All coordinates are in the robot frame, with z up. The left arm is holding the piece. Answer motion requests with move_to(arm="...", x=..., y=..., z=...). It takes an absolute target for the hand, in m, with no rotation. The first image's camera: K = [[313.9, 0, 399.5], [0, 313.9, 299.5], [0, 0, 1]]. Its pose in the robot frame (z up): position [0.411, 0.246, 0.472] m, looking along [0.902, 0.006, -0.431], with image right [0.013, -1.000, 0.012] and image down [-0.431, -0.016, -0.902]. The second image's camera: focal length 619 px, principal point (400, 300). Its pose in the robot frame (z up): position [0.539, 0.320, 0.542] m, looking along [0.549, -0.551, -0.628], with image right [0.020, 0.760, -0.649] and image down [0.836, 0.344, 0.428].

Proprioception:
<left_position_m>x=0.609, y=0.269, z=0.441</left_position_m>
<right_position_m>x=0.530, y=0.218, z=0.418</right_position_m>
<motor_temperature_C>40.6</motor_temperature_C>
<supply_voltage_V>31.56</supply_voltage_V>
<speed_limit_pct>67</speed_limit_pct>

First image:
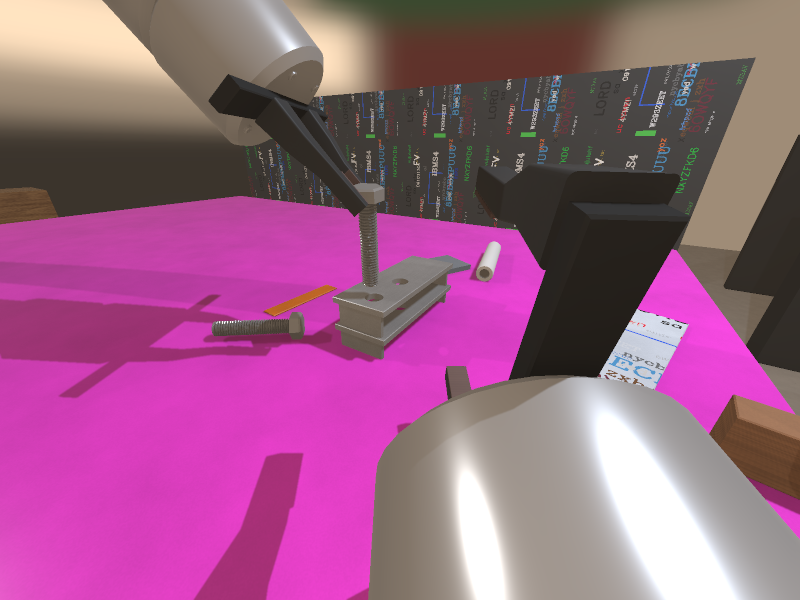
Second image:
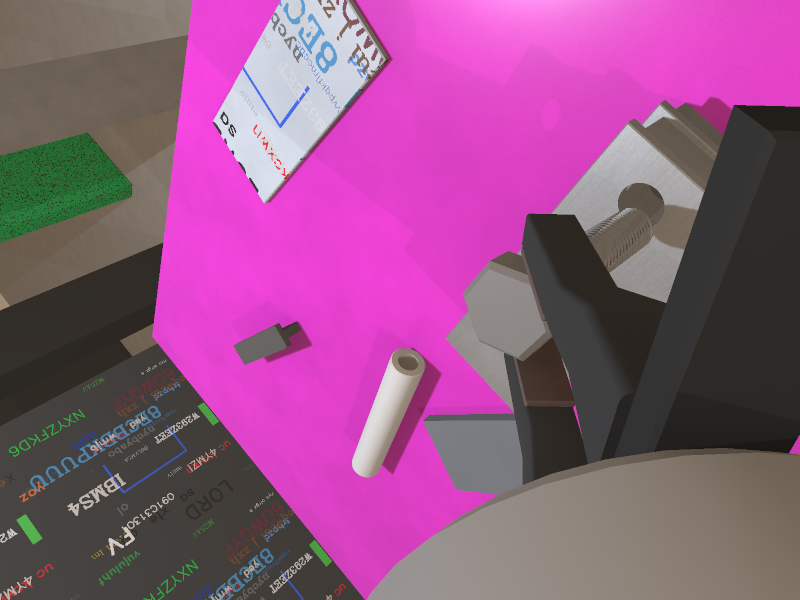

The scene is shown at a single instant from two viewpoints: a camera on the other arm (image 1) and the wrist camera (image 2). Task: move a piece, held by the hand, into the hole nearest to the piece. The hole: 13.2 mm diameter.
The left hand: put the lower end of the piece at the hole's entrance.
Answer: move_to(arm="left", x=0.606, y=0.267, z=0.431)

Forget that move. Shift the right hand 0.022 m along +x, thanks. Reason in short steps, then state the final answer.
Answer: Now at x=0.530, y=0.218, z=0.418
Move by x=0.022, y=0.000, z=0.000
x: 0.530 + 0.022 = 0.552
y: 0.218 + 0.000 = 0.218
z: 0.418 + 0.000 = 0.418
=> move_to(arm="right", x=0.552, y=0.218, z=0.418)
